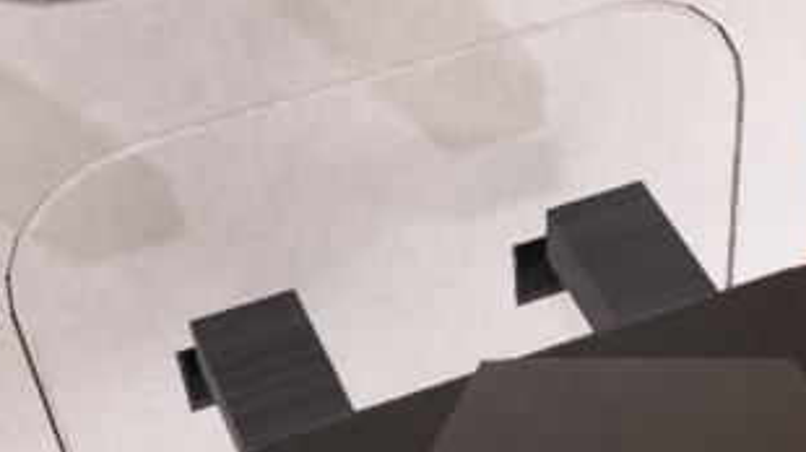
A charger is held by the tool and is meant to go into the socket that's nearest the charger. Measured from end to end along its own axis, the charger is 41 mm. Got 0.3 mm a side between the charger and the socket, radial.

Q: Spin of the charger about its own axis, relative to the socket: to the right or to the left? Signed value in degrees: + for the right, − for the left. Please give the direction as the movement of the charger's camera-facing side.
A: 0.0
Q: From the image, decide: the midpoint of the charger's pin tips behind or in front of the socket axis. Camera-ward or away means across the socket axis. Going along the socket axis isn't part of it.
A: in front
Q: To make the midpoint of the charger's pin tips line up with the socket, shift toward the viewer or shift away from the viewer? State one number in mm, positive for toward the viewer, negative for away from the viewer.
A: -6.2
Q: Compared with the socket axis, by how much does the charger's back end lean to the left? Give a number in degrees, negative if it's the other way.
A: 0.0
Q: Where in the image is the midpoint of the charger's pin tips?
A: (421, 268)
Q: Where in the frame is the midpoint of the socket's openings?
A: (409, 310)
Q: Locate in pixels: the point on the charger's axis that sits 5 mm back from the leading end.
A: (452, 322)
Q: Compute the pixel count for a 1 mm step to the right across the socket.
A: 15.8
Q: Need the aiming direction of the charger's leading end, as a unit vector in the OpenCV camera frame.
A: [-0.40, -0.72, 0.56]
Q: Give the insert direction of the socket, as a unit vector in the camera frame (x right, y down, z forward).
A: [-0.40, -0.72, 0.56]
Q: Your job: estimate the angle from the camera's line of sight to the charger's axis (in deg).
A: 45.6
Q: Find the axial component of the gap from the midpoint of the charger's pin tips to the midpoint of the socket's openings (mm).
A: 3.4
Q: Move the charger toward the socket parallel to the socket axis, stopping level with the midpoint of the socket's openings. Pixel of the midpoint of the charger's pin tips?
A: (402, 233)
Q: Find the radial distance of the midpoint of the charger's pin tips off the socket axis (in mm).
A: 6.5
